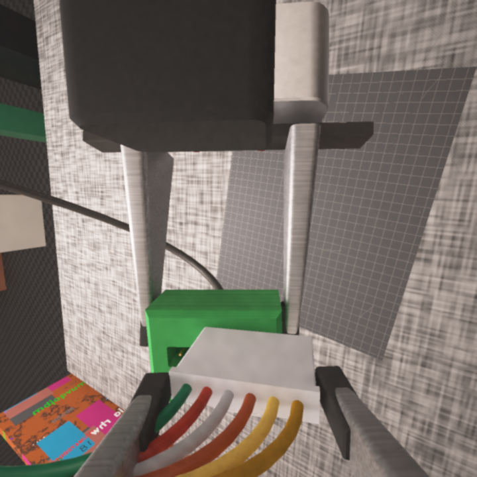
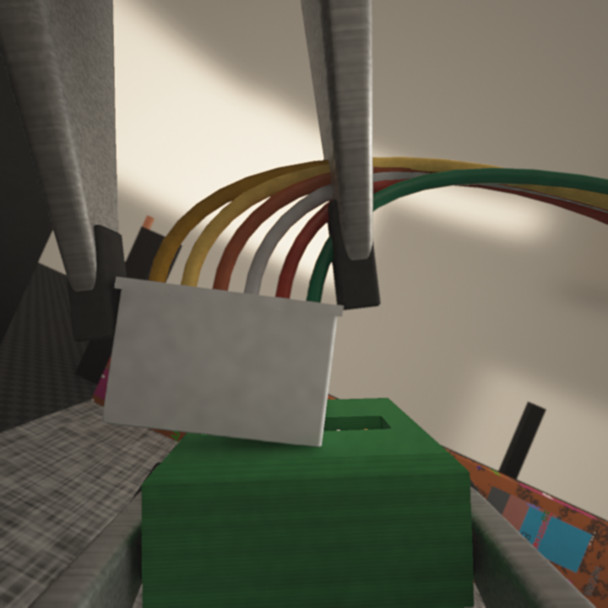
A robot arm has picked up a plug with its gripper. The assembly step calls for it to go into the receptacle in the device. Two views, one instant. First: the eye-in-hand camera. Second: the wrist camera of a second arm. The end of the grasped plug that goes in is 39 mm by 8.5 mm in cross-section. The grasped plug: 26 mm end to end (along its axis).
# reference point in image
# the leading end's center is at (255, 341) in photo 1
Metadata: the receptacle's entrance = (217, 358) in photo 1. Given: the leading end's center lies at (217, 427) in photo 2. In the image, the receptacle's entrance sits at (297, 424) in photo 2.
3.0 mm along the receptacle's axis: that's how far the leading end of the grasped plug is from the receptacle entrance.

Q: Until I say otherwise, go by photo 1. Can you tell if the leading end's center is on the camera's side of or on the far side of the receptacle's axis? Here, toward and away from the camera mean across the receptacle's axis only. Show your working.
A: Photo 1: leading end at (255, 341), receptacle at (217, 358)
Photo 2: leading end at (217, 427), receptacle at (297, 424)
Let g be the gap along the axis, d the offset away from photo 1's camera, and s the offset to the right in photo 1
s ≈ 13.2 mm
In photo 1 it looks -8.7 mm out along the axis: 0.58 g + 0.81 d - 0.08 s = -8.7
In photo 2 it looks -0.1 mm out along the axis: 0.95 g + 0.32 d + 0.06 s = -0.1
Solving: g = 3.0 mm, d = -11.6 mm
So: camera's side
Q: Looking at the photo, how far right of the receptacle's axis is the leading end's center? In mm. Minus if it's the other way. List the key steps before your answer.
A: Leading end at (255, 341), receptacle at (217, 358)
Gap along the axis ≈ 3.0 mm
Pushed straight in, it lands at (256, 337)
Its miss has a component of 35.0 px right
Scale that way ≈ 2.66 px/mm
Offset = 35.0 / 2.66 = 13.2 mm
So: +13.2
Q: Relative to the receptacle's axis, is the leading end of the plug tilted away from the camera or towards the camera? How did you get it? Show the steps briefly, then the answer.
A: Leading end at (255, 341)
20 mm back along its center line: (244, 381)
If it were straight, that would be at (254, 381)
The difference has a component of 2.3 px away from the camera
At about 3.12 px/mm, that's 2.3 / 3.12 = 0.7 mm
Its back end leans asin(0.7 / 20) = 2° that way, so its leading end points towards the camera
So: towards
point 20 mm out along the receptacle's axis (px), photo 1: (205, 398)
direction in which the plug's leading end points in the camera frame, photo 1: [0.23, -0.18, 0.96]
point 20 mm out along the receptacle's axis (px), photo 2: (295, 332)
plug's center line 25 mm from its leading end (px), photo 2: (235, 296)
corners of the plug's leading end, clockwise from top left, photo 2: (99, 423), (124, 409), (317, 431), (321, 448)
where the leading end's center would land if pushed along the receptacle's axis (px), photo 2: (217, 443)
